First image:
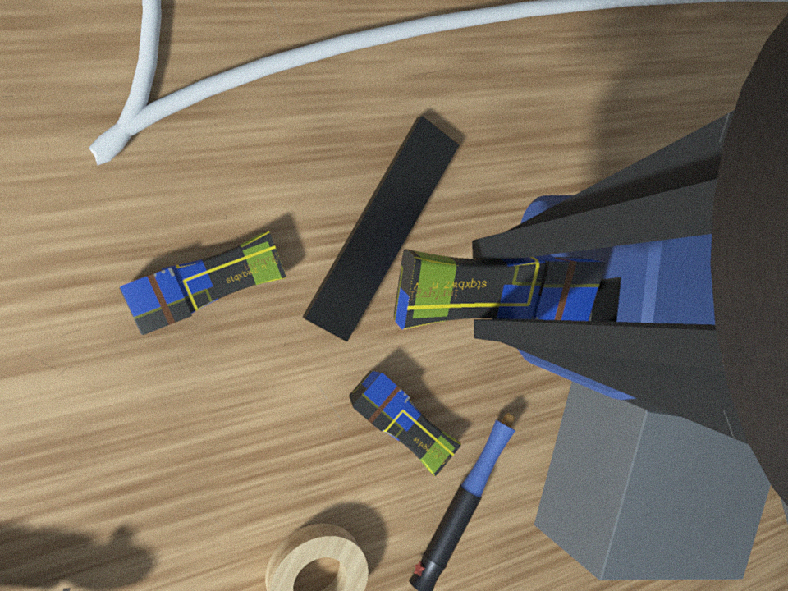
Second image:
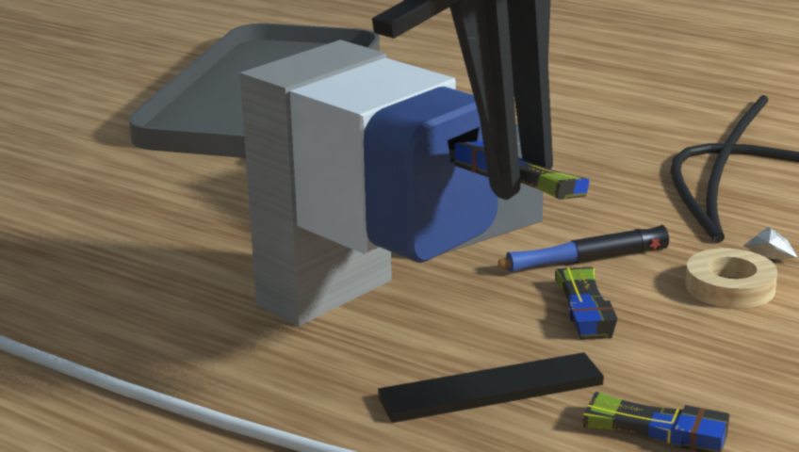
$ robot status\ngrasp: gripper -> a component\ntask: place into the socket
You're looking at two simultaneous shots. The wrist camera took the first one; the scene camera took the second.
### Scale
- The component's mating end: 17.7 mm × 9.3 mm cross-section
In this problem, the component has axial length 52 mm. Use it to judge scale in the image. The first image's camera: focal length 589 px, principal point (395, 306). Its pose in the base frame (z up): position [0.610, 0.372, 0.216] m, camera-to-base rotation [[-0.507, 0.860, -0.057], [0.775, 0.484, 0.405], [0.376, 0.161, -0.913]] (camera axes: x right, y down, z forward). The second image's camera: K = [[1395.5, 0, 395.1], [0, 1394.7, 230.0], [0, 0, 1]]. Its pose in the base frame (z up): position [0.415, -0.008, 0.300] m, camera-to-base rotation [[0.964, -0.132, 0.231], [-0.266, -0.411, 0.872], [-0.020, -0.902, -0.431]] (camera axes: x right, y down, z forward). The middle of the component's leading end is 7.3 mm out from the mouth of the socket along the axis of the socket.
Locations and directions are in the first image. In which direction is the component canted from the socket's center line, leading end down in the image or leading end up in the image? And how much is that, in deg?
0°

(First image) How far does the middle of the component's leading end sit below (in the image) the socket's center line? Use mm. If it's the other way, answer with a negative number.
-6.0

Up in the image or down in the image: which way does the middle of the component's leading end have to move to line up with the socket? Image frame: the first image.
down

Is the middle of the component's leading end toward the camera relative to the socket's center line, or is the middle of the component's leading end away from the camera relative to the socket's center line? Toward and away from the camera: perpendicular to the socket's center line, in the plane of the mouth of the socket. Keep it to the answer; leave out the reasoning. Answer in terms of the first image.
toward

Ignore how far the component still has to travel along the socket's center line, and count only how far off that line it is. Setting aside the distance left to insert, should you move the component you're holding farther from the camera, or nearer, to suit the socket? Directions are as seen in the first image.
Farther

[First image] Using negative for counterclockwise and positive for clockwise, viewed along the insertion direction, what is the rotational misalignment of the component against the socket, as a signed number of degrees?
+15°
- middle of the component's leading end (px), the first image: (585, 287)
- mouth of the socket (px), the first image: (603, 310)
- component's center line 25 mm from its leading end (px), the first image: (504, 288)
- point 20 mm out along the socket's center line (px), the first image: (542, 311)
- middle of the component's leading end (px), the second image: (467, 153)
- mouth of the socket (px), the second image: (463, 145)
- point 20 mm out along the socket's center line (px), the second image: (502, 158)
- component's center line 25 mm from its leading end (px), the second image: (516, 169)
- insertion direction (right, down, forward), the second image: [-0.72, -0.29, 0.63]
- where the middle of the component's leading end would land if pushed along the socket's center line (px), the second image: (453, 148)
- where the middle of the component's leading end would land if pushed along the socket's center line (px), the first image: (607, 287)

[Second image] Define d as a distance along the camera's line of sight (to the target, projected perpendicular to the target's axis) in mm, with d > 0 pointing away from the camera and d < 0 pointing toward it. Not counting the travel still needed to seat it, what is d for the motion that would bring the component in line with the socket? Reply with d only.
5.8

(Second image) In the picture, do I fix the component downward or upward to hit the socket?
Fix it upward in the picture.

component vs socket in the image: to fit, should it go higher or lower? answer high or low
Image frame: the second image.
high
